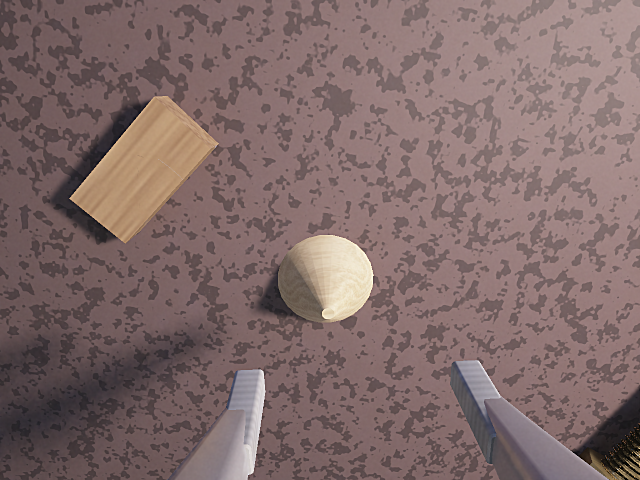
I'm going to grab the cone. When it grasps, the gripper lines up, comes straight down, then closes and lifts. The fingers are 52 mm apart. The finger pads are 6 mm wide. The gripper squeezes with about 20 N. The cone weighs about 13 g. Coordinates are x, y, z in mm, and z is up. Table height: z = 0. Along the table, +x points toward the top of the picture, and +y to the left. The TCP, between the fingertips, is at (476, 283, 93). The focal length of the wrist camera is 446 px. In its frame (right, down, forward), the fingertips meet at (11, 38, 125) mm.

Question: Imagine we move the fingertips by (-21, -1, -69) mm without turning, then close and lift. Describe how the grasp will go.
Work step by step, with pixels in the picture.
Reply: Open fingertips: (284, 323) and (401, 318)
Their height above the table: 24 mm
Way in: clear.
The fingers overlap it by 3 mm from their tips.
They meet a corner or a slope.
That's too steep for friction to hold.
Answer: It slips out as the fingers close.
